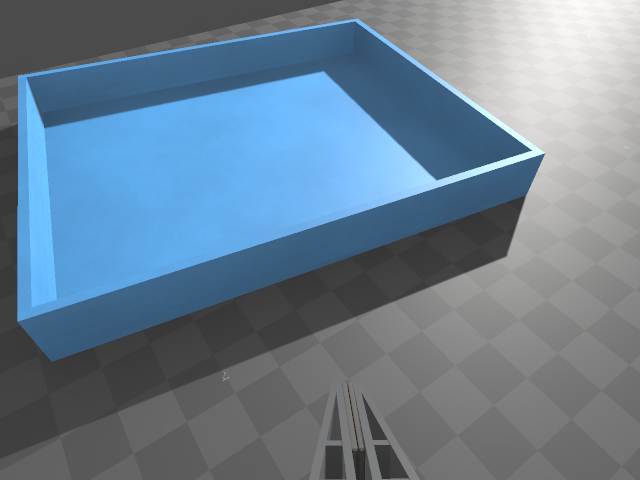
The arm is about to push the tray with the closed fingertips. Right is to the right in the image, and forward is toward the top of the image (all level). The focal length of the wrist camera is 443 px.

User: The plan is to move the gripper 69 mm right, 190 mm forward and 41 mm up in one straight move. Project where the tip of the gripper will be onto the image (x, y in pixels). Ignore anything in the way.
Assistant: (467, 18)

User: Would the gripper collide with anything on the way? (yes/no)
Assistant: no

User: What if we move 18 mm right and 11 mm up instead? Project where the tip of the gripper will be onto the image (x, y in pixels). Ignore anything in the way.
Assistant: (415, 388)

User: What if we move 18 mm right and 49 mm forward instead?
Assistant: (391, 275)

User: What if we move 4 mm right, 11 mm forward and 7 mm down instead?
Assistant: (355, 379)

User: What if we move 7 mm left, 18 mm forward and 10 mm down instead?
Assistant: (320, 365)

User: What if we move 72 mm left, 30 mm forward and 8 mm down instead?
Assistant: (136, 330)

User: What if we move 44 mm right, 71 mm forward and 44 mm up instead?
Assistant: (478, 140)
